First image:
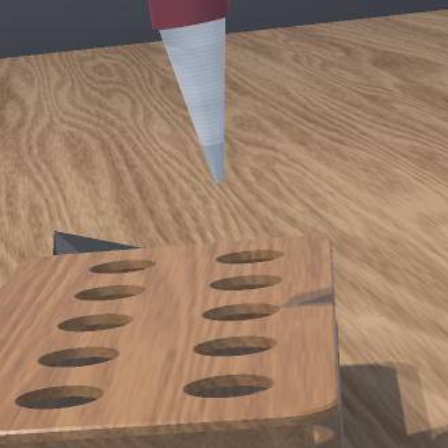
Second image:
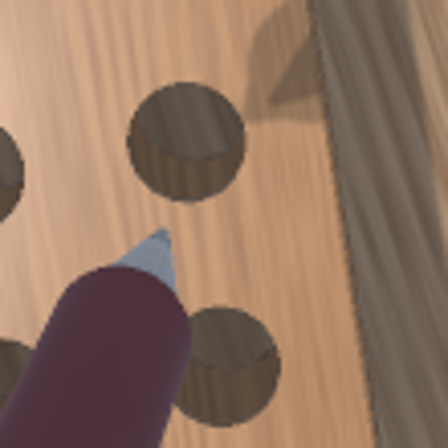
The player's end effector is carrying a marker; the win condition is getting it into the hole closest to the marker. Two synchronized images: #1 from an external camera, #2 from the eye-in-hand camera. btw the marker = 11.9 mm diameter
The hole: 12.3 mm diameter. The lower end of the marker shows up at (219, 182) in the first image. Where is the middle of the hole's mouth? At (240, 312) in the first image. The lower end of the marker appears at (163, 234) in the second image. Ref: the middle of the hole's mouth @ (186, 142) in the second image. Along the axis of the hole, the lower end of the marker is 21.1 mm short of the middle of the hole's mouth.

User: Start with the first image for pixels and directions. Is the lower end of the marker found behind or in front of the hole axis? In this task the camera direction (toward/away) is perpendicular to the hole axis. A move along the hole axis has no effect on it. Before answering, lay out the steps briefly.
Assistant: The first image: leading end at (219, 182), hole at (240, 312)
The second image: leading end at (163, 234), hole at (186, 142)
Let g be the gap along the axis, d the offset away from the first image's camera, and s the offset to the right in the first image
s ≈ -1.7 mm
In the first image it looks 20.1 mm out along the axis: 0.98 g + 0.21 d = 20.1
In the second image it looks 8.5 mm out along the axis: 0.26 g - 0.89 d - 0.38 s = 8.5
Solving: g = 21.1 mm, d = -2.7 mm
Final answer: In front
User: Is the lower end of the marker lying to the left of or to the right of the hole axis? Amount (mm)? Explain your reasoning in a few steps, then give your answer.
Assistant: Leading end at (219, 182), hole at (240, 312)
Gap along the axis ≈ 21.1 mm
Pushed straight in, it lands at (230, 316)
Its miss has a component of 10.7 px to the left
Scale that way ≈ 6.44 px/mm
Offset = 10.7 / 6.44 = 1.7 mm
Final answer: 1.7 mm left
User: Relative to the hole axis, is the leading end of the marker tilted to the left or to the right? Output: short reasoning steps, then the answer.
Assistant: Leading end at (219, 182)
20 mm back along its center line: (197, 53)
If it were straight, that would be at (208, 51)
The difference has a component of 11.4 px to the left
At about 6.67 px/mm, that's 11.4 / 6.67 = 1.7 mm
Its back end leans asin(1.7 / 20) = 5° that way, so its leading end points to the right
Final answer: Right
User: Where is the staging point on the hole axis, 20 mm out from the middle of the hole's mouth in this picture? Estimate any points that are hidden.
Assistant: (230, 186)
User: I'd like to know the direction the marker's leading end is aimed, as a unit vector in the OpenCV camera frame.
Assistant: [0.19, 0.95, 0.23]
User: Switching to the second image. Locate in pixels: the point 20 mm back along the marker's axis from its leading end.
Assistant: (129, 314)
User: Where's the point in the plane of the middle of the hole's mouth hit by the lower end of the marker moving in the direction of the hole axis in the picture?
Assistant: (176, 170)
